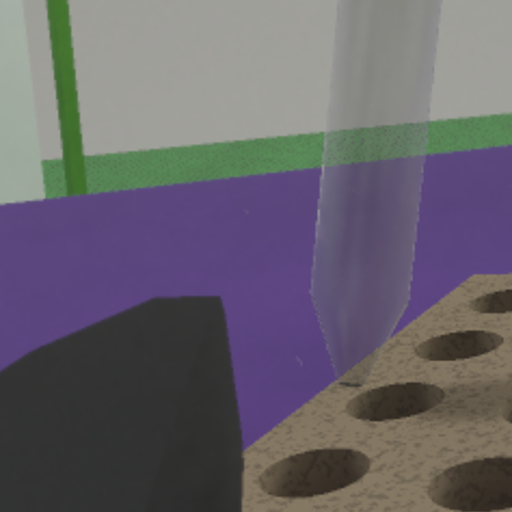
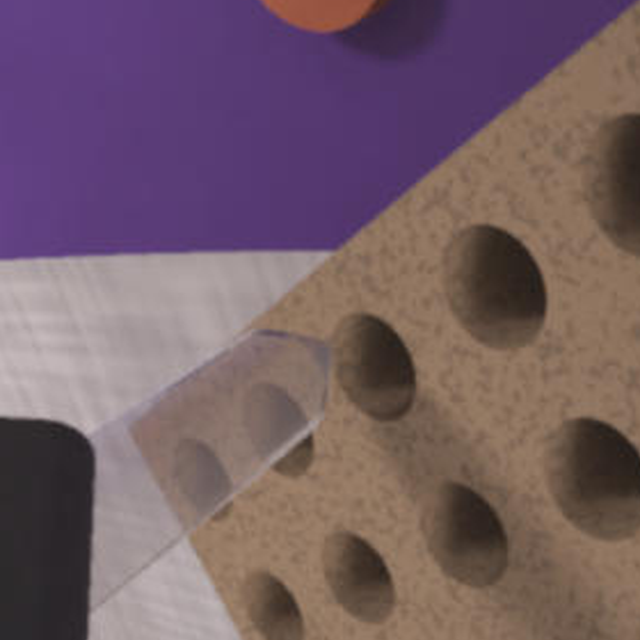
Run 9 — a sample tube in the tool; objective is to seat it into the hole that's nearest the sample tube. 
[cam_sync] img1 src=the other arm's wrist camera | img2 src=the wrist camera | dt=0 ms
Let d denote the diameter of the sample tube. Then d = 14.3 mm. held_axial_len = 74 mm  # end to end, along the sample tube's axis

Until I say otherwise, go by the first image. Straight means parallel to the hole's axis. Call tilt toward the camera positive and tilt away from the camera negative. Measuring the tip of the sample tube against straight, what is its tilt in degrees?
+9.6°

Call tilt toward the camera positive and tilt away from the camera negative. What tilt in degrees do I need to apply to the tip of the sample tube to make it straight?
-9.6°

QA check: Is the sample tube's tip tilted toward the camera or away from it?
The tip is tilted 9.6° toward the camera.

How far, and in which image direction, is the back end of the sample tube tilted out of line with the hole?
15.5° to the right

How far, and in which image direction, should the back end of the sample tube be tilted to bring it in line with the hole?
15.5° to the left

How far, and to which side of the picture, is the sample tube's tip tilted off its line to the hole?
15.5° to the left

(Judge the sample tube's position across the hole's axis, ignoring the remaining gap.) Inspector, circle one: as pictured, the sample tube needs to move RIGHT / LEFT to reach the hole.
Right

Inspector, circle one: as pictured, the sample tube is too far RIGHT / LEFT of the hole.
Left
